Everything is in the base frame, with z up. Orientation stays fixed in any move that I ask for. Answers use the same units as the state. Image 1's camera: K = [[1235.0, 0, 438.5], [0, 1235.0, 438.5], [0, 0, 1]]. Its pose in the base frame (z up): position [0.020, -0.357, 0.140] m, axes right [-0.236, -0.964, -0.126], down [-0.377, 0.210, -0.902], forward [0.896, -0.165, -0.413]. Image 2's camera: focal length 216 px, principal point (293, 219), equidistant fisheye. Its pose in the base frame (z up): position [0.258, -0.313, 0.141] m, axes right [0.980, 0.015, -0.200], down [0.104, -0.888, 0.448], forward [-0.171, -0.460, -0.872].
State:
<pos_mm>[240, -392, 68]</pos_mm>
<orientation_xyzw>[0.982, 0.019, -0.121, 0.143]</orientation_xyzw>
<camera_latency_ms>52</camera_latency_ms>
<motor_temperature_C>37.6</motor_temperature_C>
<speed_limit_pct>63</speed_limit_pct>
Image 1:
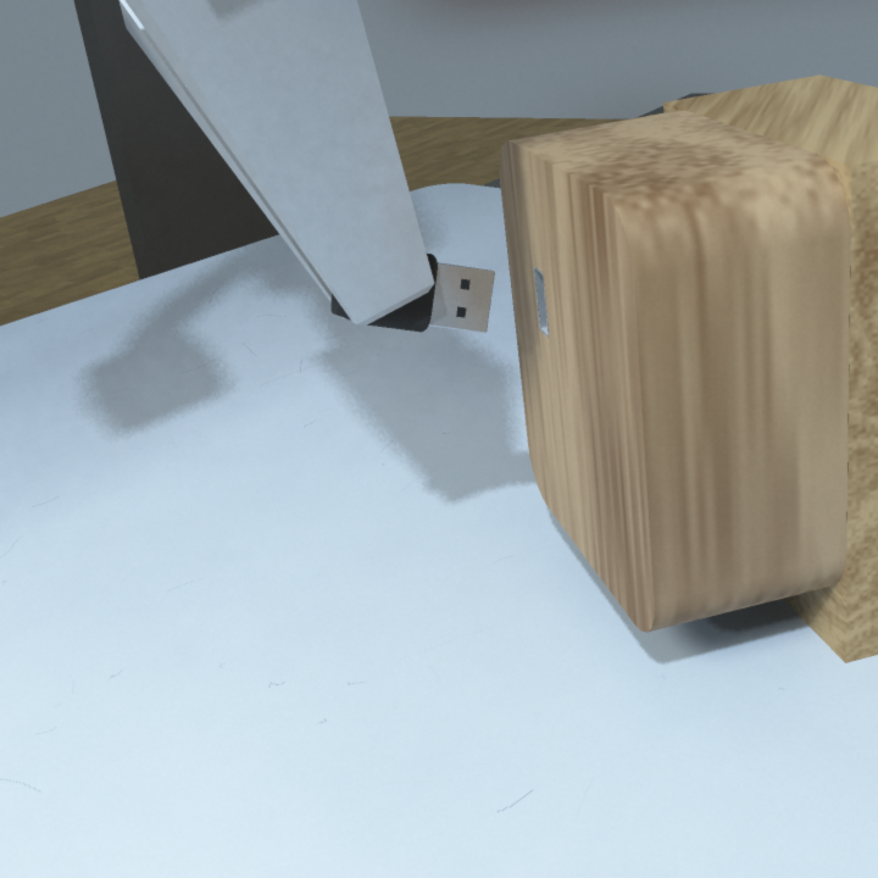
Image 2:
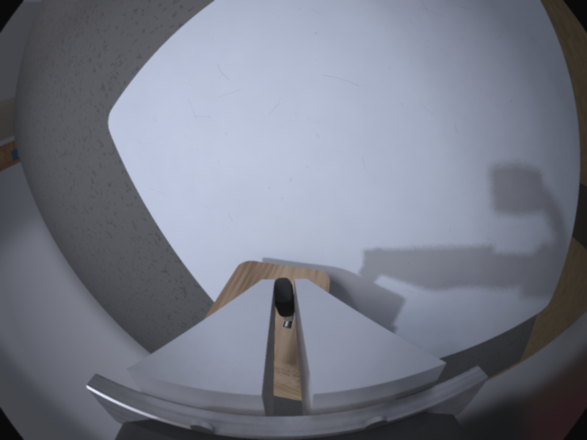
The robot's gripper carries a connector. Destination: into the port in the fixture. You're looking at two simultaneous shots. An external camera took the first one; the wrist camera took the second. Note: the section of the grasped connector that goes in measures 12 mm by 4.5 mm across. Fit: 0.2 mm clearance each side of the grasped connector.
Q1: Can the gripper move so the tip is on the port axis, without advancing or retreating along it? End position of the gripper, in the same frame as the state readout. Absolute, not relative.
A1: [240, -392, 66]
